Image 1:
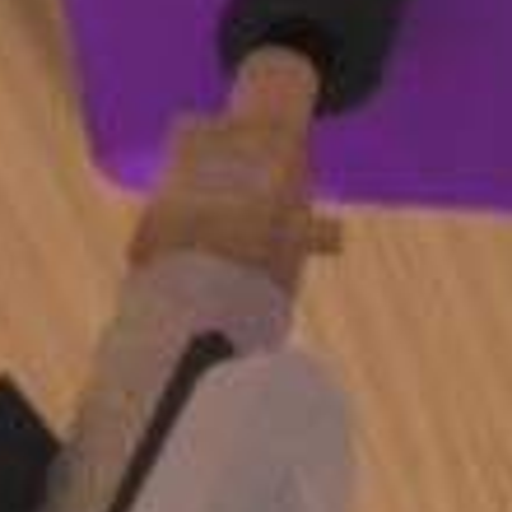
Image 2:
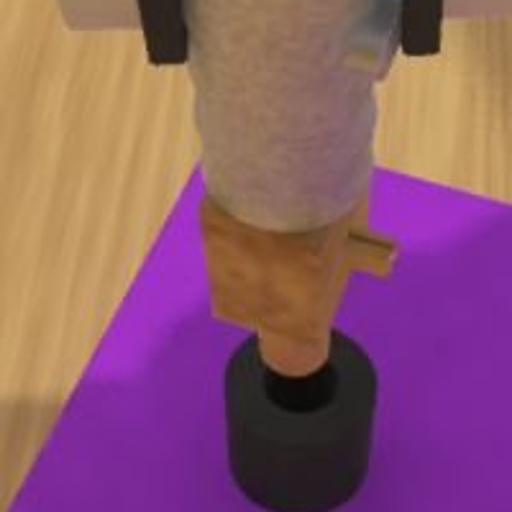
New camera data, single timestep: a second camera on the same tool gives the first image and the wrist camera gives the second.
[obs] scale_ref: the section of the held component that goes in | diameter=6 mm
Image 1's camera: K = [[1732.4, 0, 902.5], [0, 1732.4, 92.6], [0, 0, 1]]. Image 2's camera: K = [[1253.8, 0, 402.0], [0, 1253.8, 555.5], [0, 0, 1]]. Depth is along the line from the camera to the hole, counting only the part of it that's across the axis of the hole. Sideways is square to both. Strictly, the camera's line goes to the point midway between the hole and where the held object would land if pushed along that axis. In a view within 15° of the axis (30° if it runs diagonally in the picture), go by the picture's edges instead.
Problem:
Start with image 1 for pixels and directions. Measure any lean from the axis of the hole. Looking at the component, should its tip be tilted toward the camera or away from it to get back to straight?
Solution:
away
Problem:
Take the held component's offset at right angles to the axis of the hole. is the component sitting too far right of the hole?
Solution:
no
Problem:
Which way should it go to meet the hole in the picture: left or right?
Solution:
Right
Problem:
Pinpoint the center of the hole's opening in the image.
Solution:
x=301, y=50
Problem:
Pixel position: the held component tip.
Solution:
x=279, y=75
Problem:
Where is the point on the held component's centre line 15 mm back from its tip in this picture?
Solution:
x=236, y=211
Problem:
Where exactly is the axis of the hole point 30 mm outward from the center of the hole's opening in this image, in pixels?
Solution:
x=199, y=291
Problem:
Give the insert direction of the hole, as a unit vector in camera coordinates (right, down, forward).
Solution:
[-0.06, -0.56, 0.82]
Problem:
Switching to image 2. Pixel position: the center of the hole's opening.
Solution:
x=300, y=382
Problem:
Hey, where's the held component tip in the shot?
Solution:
x=294, y=347
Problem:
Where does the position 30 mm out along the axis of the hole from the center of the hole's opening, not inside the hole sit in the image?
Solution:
x=307, y=114
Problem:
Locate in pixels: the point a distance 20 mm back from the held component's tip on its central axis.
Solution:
x=289, y=201
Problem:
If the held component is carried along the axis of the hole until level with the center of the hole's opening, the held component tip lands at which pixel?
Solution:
x=294, y=377
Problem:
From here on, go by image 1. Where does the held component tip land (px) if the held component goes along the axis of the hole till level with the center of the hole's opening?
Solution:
x=292, y=46
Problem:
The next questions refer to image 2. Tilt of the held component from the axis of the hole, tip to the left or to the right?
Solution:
right
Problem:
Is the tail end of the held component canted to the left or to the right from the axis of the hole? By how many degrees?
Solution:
2° left
